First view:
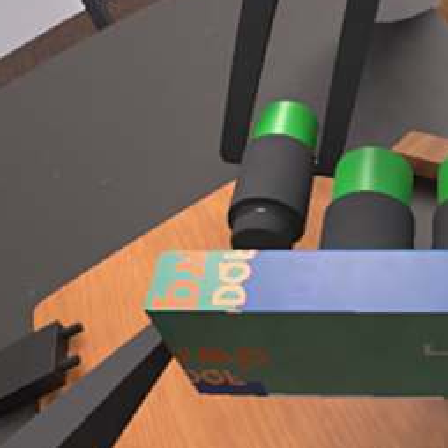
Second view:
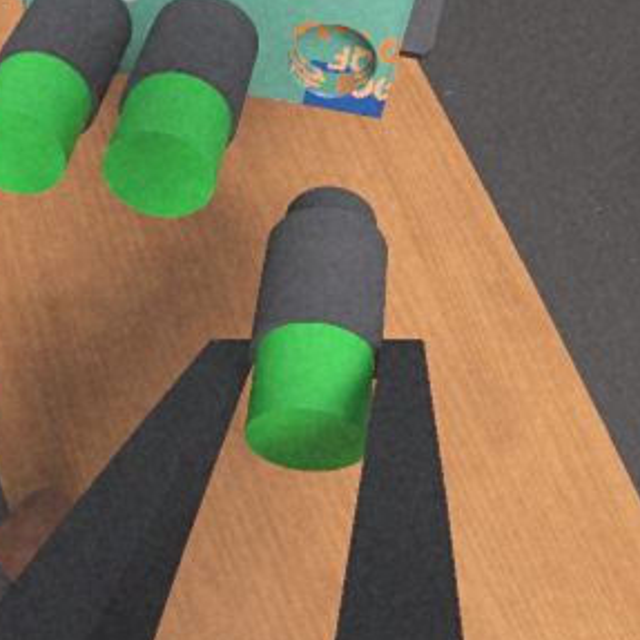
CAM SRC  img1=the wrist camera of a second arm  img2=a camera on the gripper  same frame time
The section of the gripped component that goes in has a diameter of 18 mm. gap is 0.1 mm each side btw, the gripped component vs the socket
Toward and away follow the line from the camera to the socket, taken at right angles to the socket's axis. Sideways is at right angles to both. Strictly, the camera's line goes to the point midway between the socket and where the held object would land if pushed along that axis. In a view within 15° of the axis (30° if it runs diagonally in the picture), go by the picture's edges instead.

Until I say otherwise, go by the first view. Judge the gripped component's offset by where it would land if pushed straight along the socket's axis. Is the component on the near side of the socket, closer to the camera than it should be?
No
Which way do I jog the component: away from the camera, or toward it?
toward
